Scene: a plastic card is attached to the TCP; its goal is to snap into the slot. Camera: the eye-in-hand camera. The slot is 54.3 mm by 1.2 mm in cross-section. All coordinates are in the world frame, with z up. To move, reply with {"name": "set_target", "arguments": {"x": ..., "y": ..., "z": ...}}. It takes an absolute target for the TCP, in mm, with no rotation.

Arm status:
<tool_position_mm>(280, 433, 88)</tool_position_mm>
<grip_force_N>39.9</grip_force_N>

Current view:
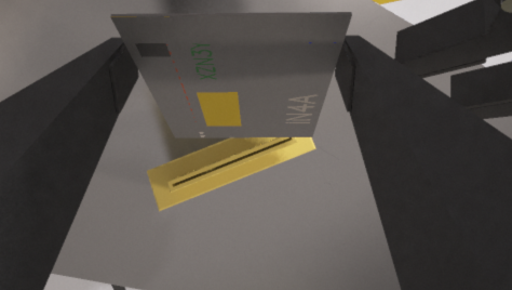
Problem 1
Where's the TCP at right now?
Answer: (280, 433, 88)
